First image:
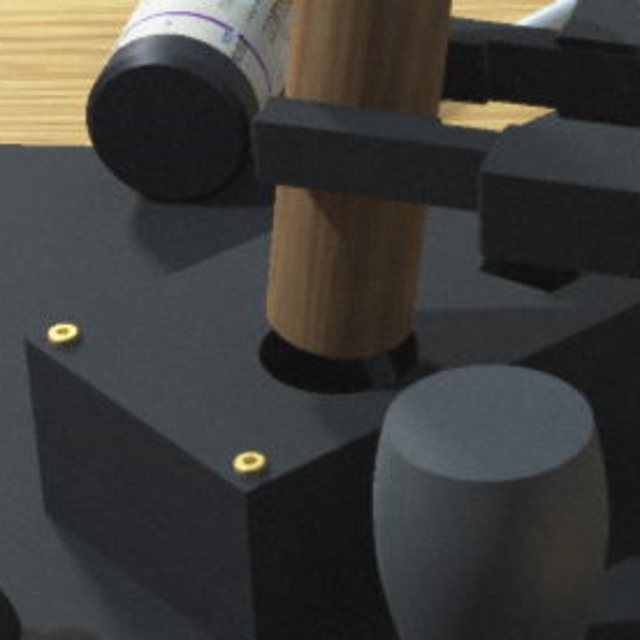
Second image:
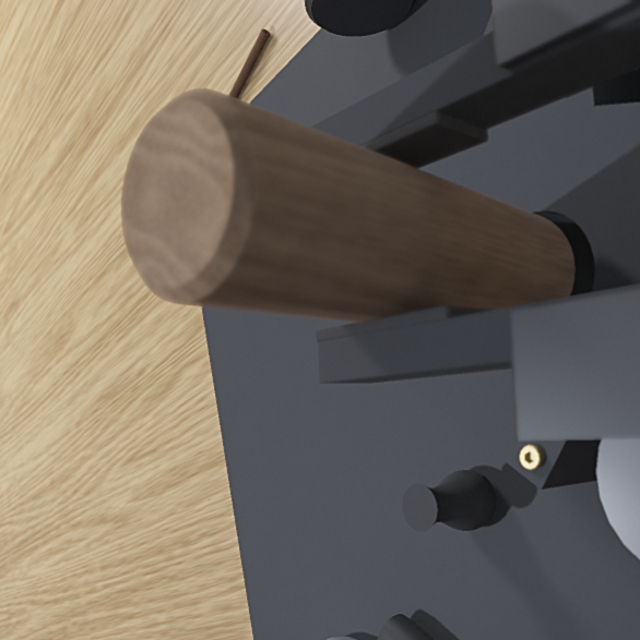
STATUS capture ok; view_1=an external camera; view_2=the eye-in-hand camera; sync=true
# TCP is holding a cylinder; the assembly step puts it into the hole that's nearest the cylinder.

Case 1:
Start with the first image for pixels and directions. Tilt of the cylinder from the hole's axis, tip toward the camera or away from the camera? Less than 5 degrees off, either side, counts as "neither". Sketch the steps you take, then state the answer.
If it were straight, the cylinder would be seen about 58° from end-on
It's seen about 55° from end-on
Its tail end leans 58 - 55 = 3° toward the camera, so its tip points away from the camera
=> neither
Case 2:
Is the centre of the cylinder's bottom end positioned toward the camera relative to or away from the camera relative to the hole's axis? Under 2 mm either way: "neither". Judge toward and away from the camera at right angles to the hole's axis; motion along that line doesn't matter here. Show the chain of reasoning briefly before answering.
The first image: tip at (339, 322), hole at (339, 350)
The second image: tip at (520, 277), hole at (535, 277)
Let g be the gap along the axis, d the offset away from the first image's camera, and s the offset to the right in the first image
s ≈ 0.2 mm
In the first image it looks 5.2 mm out along the axis: 0.84 g + 0.54 d = 5.2
In the second image it looks 0.5 mm across the axis (down is positive): -0.79 d - 0.61 s = 0.5
Solving: g = 6.7 mm, d = -0.8 mm
=> neither
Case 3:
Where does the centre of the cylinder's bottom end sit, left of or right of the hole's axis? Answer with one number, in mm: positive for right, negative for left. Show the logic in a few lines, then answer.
Tip at (339, 322), hole at (339, 350)
Gap along the axis ≈ 6.7 mm
Pushed straight in, it lands at (340, 352)
Its miss has a component of 1.0 px right
Scale that way ≈ 5.17 px/mm
Offset = 1.0 / 5.17 = 0.2 mm
=> +0.2
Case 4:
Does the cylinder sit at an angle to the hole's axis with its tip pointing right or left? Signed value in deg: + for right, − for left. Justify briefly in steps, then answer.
Tip at (339, 322)
50 mm back along its center line: (362, 100)
If it were straight, that would be at (327, 92)
The difference has a component of 34.3 px right
At about 5.46 px/mm, that's 34.3 / 5.46 = 6.3 mm
Its tail end leans asin(6.3 / 50) = 7° that way, so its tip points left
=> -7
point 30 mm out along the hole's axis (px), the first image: (332, 216)
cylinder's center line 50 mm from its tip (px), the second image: (385, 245)
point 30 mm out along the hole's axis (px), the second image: (451, 263)
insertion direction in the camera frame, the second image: [0.74, 0.00, 0.67]
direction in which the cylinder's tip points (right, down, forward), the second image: [0.64, 0.00, 0.77]
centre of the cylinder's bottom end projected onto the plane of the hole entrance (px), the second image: (537, 279)
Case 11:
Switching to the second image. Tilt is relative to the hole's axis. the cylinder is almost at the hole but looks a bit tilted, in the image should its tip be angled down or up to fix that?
its tip should be angled up.
